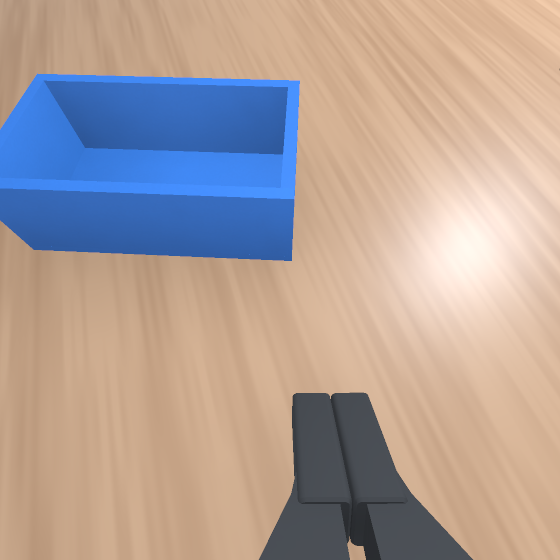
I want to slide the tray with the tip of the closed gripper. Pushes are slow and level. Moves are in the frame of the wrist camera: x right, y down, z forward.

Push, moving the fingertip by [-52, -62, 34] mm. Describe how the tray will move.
It slides along with almost no turn.

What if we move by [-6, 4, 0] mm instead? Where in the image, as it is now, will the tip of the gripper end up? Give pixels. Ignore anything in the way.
[305, 427]
